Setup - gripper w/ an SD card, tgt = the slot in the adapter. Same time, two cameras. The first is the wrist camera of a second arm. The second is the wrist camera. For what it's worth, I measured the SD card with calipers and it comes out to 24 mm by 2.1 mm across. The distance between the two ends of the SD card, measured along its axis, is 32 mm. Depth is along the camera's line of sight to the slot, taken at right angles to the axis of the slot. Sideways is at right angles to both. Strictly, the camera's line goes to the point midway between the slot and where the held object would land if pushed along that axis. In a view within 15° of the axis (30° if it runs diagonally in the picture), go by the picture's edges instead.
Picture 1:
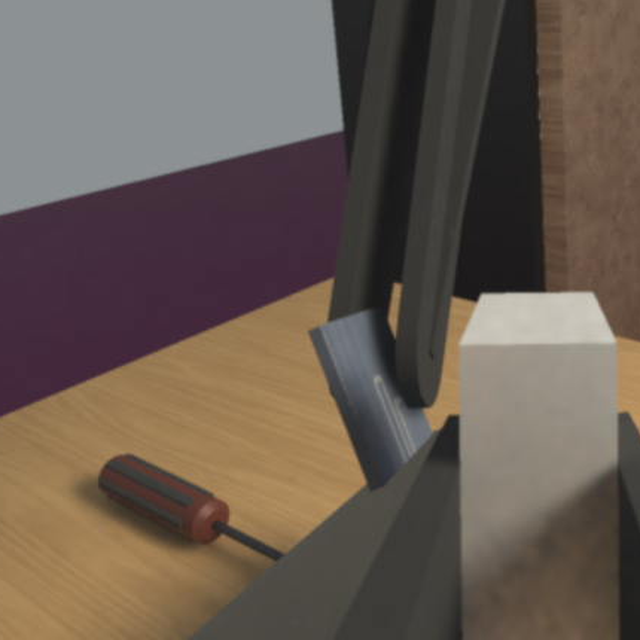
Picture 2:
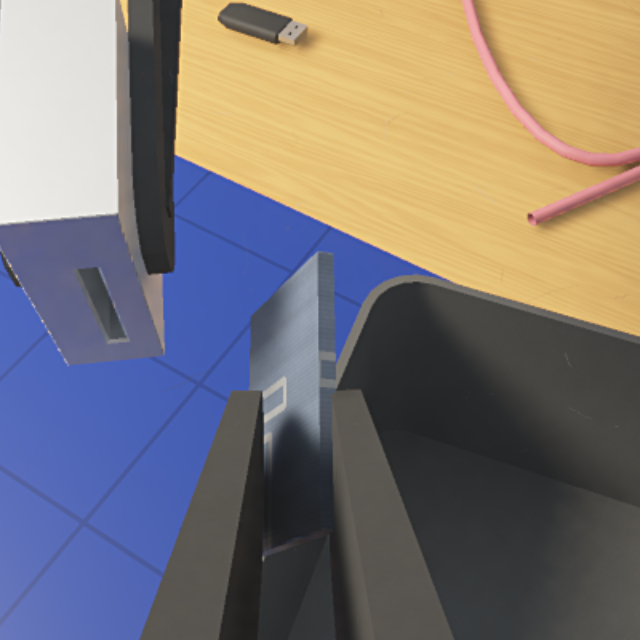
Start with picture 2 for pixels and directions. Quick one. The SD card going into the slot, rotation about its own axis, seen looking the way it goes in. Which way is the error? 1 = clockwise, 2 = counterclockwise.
1
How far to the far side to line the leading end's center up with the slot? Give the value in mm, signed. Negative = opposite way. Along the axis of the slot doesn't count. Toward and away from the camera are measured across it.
11.2
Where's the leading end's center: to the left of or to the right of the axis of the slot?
Right
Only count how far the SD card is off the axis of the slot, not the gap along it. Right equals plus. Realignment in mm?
-24.8 mm
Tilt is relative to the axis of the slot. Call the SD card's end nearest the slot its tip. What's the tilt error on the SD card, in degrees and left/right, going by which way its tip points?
5° right
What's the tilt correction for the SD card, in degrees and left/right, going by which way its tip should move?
5° left
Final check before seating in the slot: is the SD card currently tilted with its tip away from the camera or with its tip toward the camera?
It is tilted with its tip 4° toward the camera.
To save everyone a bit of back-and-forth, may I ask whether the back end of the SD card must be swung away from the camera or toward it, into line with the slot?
Toward
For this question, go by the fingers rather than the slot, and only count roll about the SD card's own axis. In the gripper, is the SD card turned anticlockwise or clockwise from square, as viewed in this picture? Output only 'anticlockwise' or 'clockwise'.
clockwise
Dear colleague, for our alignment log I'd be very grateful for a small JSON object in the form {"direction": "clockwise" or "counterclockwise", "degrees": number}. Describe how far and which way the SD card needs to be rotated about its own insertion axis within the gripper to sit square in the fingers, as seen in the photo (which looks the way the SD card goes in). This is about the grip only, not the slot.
{"direction": "counterclockwise", "degrees": 22}
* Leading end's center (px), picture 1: (345, 408)
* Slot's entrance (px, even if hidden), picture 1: (528, 480)
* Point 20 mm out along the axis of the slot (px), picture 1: (529, 437)
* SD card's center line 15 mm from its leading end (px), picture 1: (375, 388)
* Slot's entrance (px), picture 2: (103, 308)
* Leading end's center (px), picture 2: (289, 285)
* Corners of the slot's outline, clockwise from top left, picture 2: (76, 270), (97, 268), (126, 340), (109, 342)
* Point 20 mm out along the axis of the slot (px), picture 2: (104, 451)
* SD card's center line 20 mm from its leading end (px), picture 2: (288, 440)
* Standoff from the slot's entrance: 3.6 mm
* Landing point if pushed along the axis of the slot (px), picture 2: (286, 260)
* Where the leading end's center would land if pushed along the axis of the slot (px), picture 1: (339, 415)
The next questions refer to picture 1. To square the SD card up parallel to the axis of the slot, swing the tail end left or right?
Left
